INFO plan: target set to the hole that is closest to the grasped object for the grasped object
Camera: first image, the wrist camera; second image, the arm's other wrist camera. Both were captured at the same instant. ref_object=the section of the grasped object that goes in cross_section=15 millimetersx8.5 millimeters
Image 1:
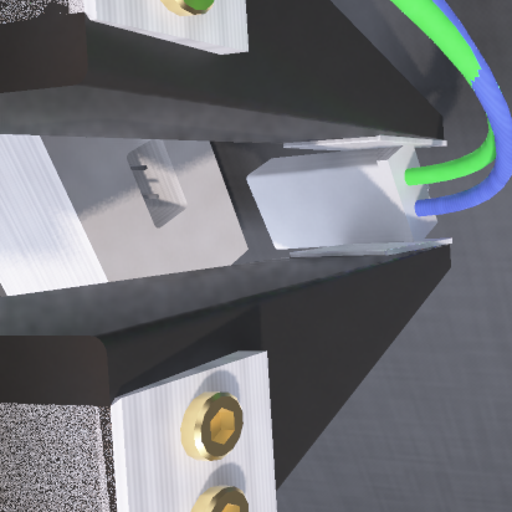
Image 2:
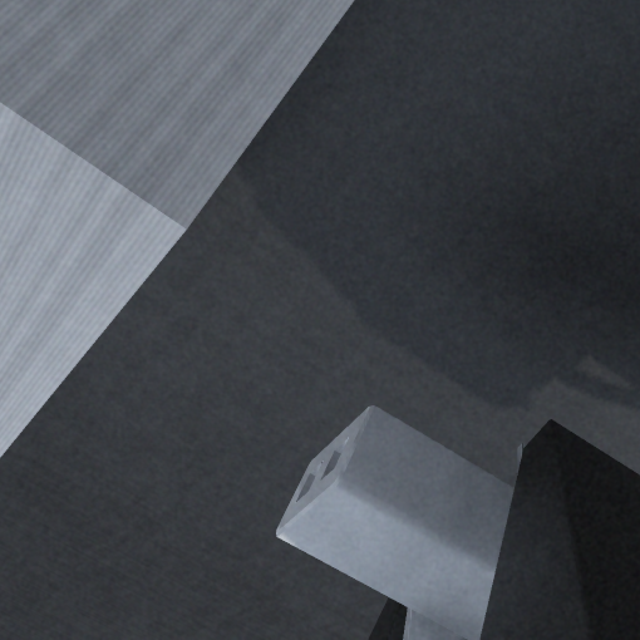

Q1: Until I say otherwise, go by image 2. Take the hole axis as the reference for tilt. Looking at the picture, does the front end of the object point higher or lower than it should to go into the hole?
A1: lower

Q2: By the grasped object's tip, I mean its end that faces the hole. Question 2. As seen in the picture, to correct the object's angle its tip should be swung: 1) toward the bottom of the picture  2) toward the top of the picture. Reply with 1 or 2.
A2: 2

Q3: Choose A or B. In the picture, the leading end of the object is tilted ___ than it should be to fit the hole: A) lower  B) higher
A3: A

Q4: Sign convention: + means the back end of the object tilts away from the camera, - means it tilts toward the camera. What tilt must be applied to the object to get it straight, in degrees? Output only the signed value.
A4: +5

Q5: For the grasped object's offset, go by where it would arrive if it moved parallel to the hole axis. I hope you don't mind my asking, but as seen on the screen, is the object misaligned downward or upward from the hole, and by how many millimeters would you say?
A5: Downward, 1 mm

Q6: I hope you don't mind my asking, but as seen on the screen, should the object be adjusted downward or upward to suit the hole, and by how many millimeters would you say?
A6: Upward, 1 mm

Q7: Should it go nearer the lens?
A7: Yes

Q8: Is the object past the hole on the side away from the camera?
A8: Yes
